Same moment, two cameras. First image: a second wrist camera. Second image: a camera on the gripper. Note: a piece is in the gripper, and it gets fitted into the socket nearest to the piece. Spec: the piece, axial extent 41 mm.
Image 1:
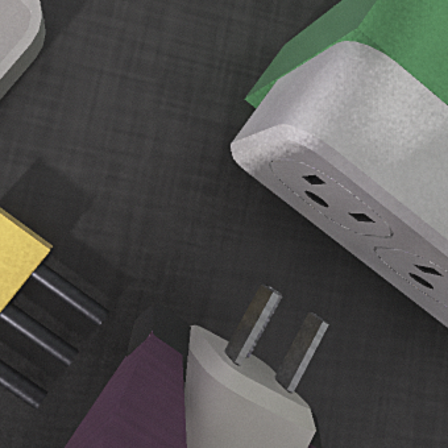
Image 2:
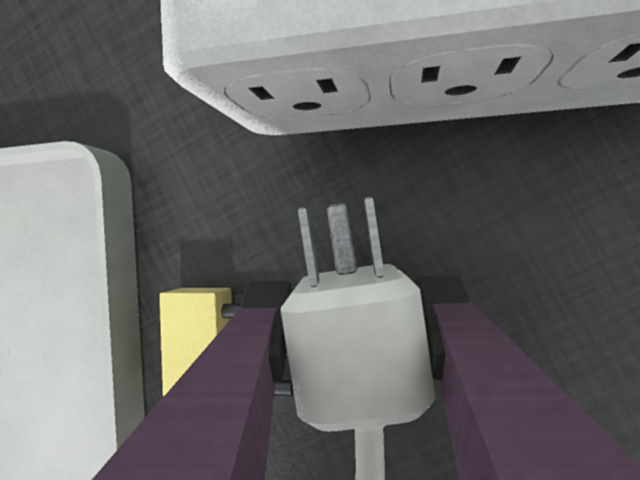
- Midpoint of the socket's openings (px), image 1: (327, 199)
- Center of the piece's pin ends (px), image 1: (285, 296)
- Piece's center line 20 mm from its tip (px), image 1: (236, 384)
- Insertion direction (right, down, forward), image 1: [0.57, -0.78, 0.25]
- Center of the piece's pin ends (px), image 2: (335, 203)
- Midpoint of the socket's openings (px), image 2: (300, 97)
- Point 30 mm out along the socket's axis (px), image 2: (307, 248)
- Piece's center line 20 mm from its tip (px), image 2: (350, 298)
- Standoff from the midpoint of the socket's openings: 21.0 mm
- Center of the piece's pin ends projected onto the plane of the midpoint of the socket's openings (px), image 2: (331, 101)
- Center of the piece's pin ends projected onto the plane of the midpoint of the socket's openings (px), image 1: (338, 214)

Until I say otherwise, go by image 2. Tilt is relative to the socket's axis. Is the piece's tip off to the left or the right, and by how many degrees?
The left, 6.3°

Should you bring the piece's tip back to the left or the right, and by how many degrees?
The right, 6.3°

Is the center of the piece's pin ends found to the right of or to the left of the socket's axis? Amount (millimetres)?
Right, 6.2 mm

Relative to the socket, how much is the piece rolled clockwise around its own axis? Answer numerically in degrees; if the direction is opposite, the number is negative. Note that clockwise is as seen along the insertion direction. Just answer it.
7.5

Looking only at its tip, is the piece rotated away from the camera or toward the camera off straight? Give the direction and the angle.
Toward the camera, 1.8°

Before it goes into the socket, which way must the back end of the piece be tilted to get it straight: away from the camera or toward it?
The back end must be tilted 1.8° toward the camera.

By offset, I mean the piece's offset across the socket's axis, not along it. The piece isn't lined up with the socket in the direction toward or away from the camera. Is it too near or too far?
Too far

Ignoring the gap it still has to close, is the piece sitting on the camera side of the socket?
No
